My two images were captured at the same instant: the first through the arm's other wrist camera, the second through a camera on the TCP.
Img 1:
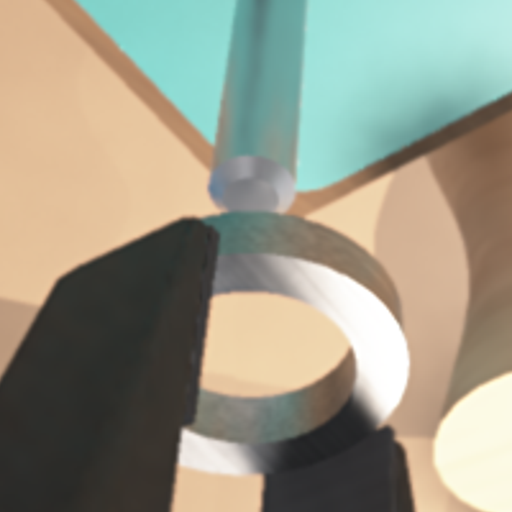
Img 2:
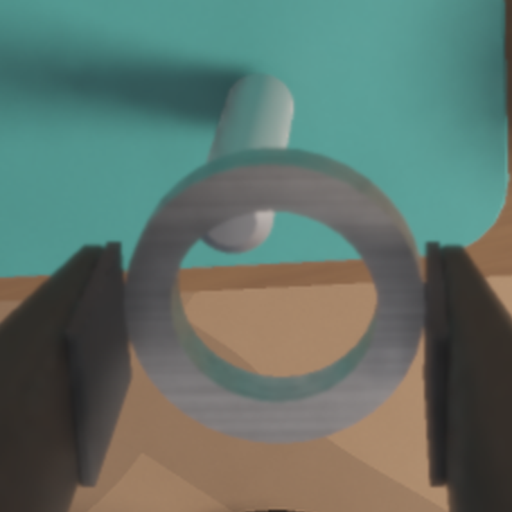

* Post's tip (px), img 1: (250, 199)
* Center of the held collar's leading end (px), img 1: (252, 325)
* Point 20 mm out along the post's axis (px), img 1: (233, 357)
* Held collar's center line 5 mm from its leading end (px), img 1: (250, 365)
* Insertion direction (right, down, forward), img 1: [-0.06, -0.59, 0.80]
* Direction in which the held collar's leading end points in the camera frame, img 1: [-0.09, -0.57, 0.81]
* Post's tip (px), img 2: (230, 221)
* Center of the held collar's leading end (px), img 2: (278, 286)
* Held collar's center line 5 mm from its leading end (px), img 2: (275, 306)
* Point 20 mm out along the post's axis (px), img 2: (209, 303)
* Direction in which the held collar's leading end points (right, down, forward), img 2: [0.00, -0.38, 0.92]
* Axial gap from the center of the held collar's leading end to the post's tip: 10.5 mm
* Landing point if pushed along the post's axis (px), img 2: (285, 244)
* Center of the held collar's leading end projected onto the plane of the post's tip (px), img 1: (259, 246)

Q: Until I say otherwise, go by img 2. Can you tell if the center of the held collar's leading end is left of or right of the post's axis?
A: Right

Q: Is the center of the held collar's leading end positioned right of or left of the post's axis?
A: Right

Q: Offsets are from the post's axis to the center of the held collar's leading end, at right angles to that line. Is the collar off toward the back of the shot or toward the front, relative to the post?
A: Toward the back

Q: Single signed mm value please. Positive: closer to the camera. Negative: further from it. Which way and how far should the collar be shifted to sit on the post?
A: 1.3

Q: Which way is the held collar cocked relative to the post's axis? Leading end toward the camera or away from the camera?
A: Away

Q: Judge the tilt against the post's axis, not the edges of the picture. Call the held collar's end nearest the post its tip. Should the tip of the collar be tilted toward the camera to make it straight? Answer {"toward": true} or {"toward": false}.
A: {"toward": true}
